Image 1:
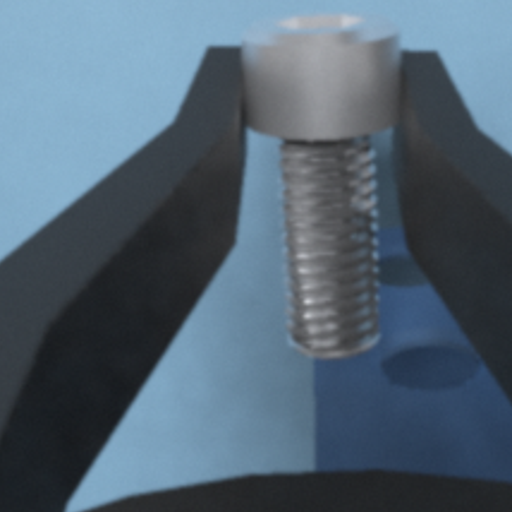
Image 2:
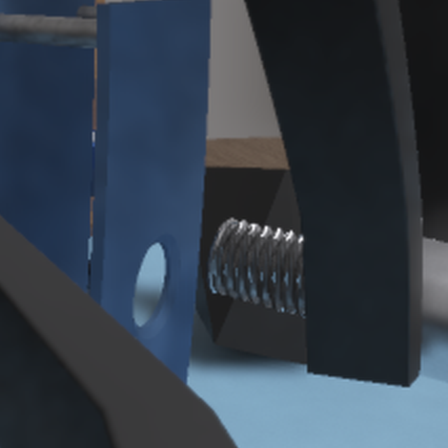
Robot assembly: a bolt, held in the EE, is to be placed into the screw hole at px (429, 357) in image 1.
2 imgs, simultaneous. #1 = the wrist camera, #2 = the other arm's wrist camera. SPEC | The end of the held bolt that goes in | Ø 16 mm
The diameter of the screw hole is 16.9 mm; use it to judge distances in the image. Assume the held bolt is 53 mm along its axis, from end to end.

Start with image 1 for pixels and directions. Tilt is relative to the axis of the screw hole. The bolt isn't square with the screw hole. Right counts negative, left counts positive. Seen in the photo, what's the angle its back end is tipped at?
-2°

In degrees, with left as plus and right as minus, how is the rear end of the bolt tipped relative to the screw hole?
-2°

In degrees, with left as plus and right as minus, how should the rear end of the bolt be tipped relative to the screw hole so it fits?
+2°

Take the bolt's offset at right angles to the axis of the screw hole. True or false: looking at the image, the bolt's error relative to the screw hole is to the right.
False

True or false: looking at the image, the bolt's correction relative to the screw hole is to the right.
True

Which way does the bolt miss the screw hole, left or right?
left

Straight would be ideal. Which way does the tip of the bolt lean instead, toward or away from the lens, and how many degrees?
Toward the lens, 2°

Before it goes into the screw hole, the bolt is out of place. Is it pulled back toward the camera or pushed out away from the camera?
Pulled back

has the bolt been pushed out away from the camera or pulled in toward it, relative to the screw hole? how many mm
pulled in toward the camera, 4 mm

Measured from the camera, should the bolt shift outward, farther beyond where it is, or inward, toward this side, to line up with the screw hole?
Outward
